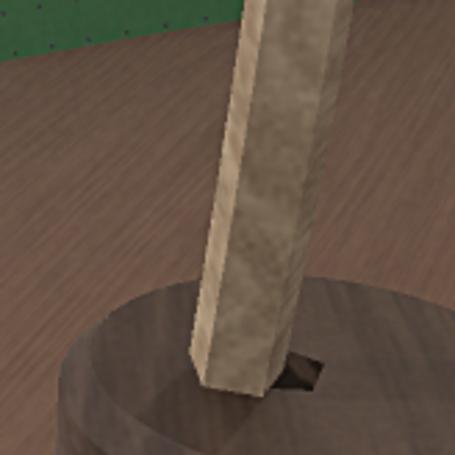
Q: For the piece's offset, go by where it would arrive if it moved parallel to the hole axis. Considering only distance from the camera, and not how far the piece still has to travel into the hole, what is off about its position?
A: It is too close to the camera
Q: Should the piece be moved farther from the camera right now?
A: Yes
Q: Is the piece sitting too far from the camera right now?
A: No
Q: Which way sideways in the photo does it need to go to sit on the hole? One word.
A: right
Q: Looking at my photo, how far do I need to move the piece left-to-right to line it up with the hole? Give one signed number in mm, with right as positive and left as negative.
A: +2.8 mm
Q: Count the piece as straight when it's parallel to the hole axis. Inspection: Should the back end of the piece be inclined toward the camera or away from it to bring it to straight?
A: The back end should be inclined 6° away from the camera.
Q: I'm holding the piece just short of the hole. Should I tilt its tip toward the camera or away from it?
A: Toward the camera.
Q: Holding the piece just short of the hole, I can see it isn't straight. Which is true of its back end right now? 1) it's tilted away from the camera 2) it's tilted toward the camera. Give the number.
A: 2
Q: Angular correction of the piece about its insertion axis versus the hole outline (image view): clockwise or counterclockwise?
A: counterclockwise
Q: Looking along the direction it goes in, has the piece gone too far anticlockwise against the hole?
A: No
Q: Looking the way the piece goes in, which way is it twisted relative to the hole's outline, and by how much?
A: Clockwise, 8°
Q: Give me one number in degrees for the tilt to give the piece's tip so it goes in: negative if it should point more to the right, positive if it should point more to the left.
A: -4°
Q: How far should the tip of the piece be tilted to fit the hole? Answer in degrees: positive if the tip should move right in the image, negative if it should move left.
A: +4°
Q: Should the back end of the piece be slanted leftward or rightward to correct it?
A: It should be slanted leftward.
